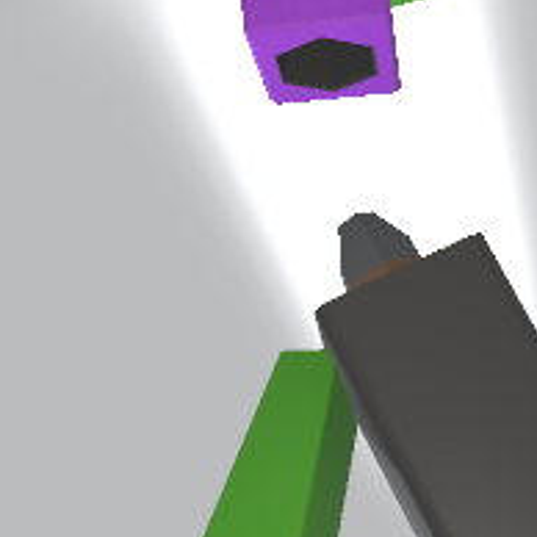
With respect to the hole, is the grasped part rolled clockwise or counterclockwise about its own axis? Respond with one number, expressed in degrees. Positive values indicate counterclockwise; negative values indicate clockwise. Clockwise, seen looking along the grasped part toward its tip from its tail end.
-3
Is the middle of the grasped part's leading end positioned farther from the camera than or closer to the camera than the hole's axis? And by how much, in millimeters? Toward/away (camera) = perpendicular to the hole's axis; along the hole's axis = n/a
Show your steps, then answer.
Tip at [355, 222], hole at [328, 65]
Gap along the axis ≈ 9.5 mm
Pushed straight in, it lands at [343, 117]
Its miss has a component of 52.5 px farther from the camera
Scale that way ≈ 5.87 px/mm
Offset = 52.5 / 5.87 = 8.9 mm
=> farther, 8.9 mm
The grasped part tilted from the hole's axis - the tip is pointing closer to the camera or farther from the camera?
farther
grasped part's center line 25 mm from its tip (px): [496, 483]
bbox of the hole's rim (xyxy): [279, 40, 374, 89]
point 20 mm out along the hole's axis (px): [356, 314]
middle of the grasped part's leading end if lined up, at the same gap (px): [341, 181]
